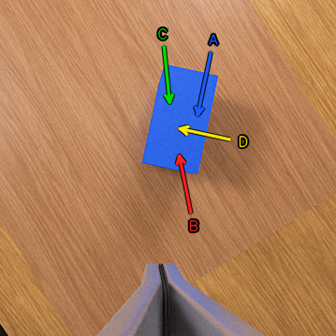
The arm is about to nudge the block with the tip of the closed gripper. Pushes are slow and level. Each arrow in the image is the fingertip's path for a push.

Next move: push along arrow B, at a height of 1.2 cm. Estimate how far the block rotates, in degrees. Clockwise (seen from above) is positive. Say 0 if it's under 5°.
0
